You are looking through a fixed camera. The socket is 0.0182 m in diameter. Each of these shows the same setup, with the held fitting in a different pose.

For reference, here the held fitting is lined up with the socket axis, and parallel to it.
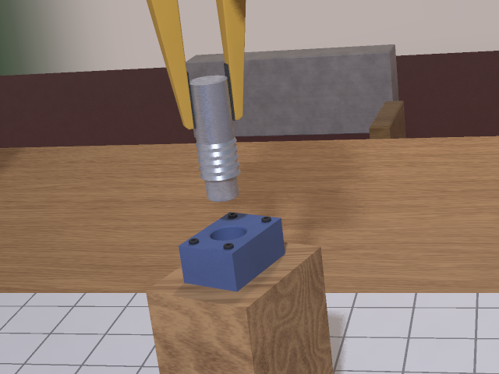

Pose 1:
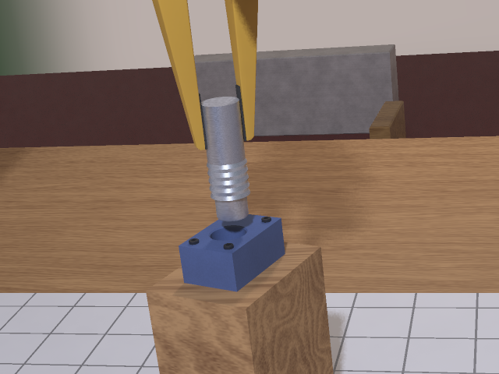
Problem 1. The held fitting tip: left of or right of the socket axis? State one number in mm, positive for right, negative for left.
3
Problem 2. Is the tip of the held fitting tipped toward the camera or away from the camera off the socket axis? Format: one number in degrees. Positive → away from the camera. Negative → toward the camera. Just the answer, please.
-0.2
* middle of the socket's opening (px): (228, 232)
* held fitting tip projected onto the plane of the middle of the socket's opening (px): (234, 231)
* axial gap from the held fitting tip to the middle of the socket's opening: 8 mm

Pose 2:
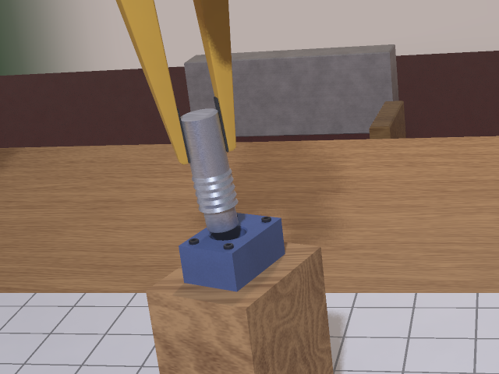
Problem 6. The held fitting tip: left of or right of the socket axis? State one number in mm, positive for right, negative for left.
-2
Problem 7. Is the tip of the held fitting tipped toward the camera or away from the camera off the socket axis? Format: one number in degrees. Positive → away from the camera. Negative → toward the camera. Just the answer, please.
0.7
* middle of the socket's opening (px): (228, 232)
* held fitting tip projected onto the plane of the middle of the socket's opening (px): (223, 233)
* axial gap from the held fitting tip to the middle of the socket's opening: 4 mm

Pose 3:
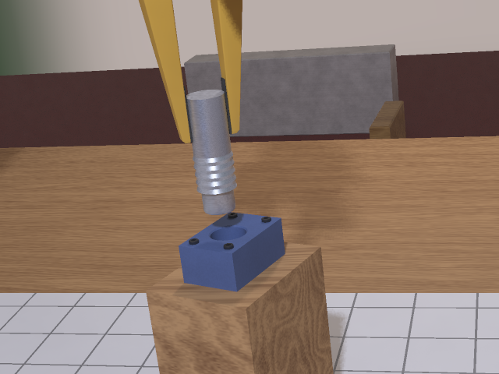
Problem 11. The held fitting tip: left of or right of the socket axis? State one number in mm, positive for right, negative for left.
-2
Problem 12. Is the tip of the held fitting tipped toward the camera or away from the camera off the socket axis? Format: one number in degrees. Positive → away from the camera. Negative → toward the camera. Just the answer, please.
0.0
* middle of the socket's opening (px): (228, 232)
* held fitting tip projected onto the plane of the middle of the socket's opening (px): (223, 233)
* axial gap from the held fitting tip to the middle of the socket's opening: 13 mm

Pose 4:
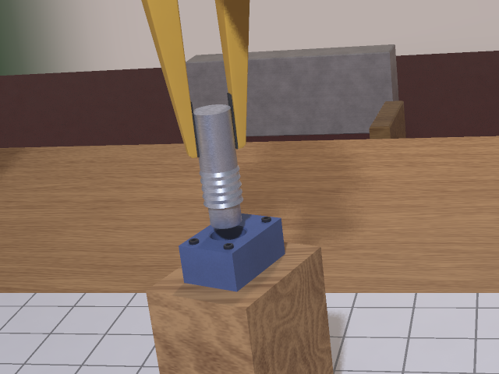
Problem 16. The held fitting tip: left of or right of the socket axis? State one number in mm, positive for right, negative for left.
0
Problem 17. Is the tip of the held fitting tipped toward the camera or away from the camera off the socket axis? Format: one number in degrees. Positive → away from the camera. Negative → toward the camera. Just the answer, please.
0.0
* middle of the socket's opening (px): (228, 232)
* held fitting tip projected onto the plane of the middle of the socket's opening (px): (227, 232)
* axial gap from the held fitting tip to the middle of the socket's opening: 5 mm

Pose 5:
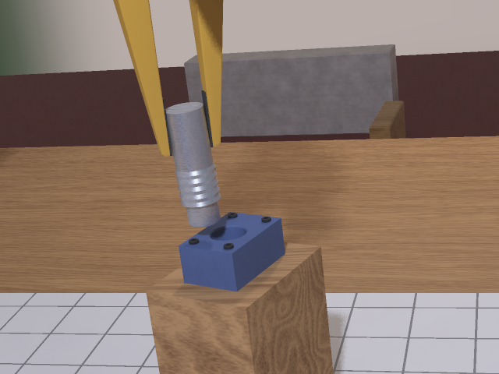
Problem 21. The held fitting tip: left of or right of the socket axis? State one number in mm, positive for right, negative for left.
-11
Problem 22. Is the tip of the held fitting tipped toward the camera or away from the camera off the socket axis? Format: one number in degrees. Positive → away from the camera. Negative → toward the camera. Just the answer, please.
0.6
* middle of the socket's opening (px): (228, 232)
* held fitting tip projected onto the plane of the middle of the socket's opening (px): (207, 237)
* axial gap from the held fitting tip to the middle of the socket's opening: 8 mm

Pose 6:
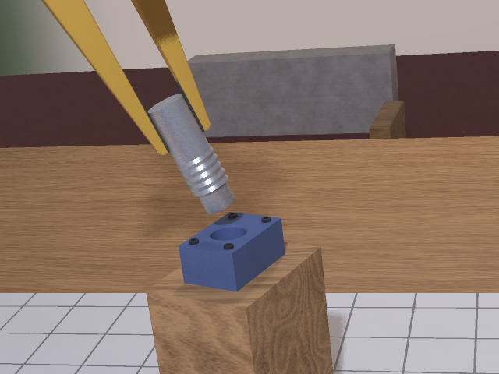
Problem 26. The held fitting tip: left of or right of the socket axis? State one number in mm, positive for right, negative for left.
-2
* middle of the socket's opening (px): (228, 232)
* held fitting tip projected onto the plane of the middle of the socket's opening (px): (224, 231)
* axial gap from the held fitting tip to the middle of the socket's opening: 14 mm

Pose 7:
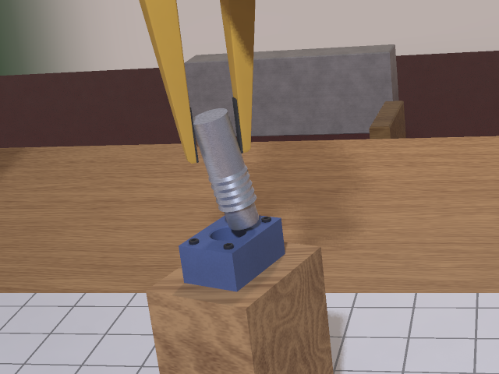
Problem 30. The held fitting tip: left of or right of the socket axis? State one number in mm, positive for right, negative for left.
9
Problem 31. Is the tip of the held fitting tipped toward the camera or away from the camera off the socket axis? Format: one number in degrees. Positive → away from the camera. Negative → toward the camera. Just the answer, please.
2.6
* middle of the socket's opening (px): (228, 232)
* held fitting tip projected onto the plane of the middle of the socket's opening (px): (244, 228)
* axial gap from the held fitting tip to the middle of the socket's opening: 3 mm
